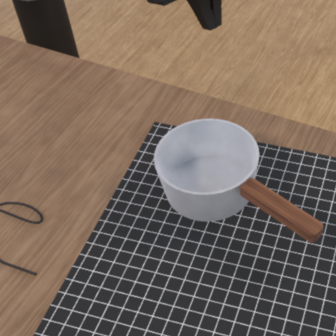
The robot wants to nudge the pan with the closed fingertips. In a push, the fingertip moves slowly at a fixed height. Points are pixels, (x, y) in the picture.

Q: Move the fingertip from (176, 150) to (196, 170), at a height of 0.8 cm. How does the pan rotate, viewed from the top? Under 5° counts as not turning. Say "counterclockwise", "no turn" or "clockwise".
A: no turn
